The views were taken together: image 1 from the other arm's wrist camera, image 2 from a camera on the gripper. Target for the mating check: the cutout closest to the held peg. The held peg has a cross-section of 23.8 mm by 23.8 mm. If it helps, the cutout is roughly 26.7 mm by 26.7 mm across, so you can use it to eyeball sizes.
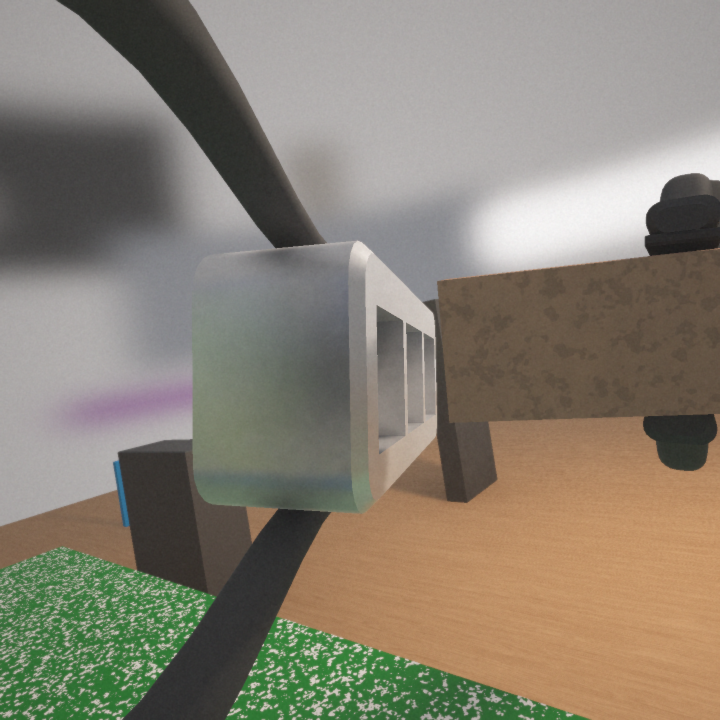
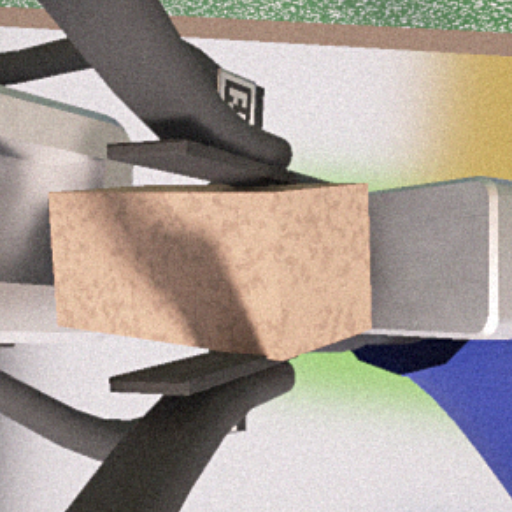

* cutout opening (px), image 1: (392, 378)
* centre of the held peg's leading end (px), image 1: (449, 343)
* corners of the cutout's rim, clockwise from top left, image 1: (376, 304), (403, 320), (405, 435), (379, 454)
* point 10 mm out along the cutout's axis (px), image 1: (442, 377)
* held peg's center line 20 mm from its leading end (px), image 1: (562, 334)
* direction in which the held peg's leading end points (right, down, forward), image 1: [-0.96, 0.07, 0.27]
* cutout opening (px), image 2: (47, 215)
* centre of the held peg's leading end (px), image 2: (105, 251)
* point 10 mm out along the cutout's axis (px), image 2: (80, 214)
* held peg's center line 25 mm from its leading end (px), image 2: (202, 258)
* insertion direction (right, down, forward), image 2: [-0.79, 0.00, 0.62]
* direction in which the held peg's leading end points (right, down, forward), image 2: [-0.79, -0.04, 0.61]
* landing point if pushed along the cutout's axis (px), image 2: (65, 251)
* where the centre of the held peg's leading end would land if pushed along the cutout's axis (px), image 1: (387, 345)
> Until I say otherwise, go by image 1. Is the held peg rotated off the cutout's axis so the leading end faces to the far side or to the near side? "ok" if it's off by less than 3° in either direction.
ok
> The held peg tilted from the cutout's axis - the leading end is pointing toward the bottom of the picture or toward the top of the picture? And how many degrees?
3° down
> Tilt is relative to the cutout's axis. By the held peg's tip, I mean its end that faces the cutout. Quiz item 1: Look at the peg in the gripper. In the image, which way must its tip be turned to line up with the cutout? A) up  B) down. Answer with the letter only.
A
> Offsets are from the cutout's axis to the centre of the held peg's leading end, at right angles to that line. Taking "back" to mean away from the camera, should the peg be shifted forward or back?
back
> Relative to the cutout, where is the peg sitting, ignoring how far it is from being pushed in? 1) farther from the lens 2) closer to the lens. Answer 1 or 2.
2
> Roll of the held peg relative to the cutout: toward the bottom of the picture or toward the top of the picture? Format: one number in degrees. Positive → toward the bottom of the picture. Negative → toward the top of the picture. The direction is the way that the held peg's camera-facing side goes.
12
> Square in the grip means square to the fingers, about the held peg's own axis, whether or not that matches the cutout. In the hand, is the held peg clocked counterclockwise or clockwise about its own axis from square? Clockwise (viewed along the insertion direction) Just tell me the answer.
counterclockwise
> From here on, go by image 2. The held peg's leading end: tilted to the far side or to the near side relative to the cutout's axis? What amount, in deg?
0°
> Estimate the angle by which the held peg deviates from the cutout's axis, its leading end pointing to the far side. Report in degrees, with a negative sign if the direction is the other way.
0
